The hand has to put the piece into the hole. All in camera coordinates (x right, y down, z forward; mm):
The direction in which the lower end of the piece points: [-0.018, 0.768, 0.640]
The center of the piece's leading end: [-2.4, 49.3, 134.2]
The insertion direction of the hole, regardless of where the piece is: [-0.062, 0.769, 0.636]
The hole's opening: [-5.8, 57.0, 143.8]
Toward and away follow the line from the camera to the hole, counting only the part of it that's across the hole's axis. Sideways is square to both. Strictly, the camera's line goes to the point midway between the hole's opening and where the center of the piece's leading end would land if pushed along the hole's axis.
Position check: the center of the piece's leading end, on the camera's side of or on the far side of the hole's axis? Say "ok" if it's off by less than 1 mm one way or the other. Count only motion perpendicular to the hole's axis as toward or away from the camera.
camera's side
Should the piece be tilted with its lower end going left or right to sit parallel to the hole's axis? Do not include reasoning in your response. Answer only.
left
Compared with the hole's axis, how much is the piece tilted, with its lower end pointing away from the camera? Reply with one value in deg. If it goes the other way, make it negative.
0
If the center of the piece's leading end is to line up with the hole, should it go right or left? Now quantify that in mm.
left, 3 mm
